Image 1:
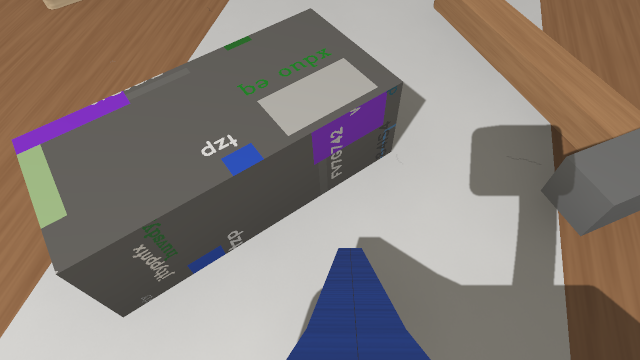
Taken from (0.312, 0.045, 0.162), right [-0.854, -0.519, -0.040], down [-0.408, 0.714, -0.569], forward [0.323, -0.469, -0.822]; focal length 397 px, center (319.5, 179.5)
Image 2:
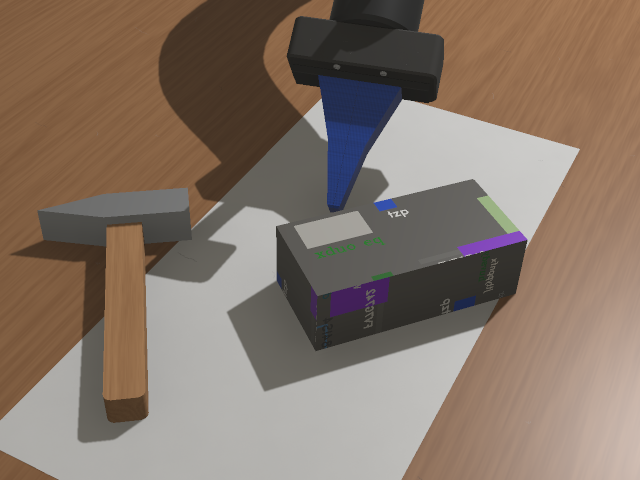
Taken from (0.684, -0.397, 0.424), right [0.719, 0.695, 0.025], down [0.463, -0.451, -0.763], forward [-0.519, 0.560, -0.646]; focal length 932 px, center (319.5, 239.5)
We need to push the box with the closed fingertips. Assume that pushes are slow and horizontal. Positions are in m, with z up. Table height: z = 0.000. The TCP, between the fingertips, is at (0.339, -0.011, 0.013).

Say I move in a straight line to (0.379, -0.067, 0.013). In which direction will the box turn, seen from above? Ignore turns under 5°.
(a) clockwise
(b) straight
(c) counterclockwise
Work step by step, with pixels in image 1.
The push goes from (349, 264) to (333, 134).
In image 1, it goes mostly up.
The center of mass is at (226, 146). Projected to the push's height, it's at (231, 160).
The push's line passes right of the center of mass.
Pushing up, right of the center of mass, turns it counterclockwise.
Answer: c
